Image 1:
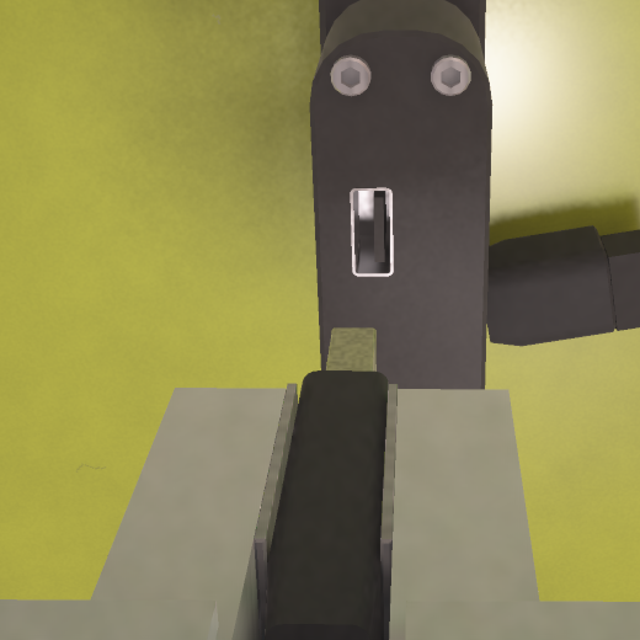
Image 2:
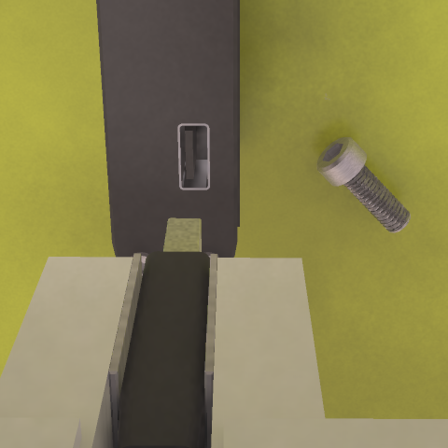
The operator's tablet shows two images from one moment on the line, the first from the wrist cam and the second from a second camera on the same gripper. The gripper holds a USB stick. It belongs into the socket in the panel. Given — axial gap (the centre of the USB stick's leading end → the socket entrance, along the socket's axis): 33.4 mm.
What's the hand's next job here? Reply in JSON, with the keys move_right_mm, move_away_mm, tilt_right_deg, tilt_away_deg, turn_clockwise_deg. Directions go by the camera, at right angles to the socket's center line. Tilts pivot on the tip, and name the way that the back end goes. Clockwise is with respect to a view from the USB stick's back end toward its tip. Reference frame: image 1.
{"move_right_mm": 0.5, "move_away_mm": -0.9, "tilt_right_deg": 0, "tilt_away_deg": 1, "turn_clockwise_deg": -1}
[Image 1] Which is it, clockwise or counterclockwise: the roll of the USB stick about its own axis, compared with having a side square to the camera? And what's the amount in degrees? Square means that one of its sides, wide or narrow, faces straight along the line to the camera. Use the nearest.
6° counterclockwise
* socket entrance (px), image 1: (372, 232)
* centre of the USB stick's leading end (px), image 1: (354, 377)
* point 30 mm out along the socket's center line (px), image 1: (361, 352)
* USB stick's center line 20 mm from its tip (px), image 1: (341, 504)
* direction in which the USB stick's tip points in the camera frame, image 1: [-0.01, -0.36, 0.93]
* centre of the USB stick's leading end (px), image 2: (185, 255)
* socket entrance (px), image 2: (194, 157)
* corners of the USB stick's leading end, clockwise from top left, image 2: (168, 217), (201, 217), (201, 291), (169, 291)
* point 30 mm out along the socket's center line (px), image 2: (183, 247)
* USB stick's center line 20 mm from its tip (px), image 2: (175, 352)
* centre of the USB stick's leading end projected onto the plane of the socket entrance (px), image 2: (197, 152)
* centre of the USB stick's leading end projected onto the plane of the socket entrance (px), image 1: (368, 238)
